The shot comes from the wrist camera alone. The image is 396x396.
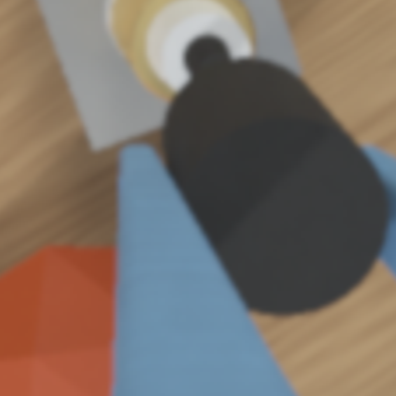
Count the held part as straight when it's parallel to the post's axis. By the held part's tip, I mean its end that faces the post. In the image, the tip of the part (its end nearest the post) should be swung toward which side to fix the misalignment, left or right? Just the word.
left
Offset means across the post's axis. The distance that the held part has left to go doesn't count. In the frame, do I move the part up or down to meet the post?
up
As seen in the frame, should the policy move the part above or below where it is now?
Above
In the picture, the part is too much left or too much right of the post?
Too much left
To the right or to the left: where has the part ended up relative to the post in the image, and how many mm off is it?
To the left, 2 mm
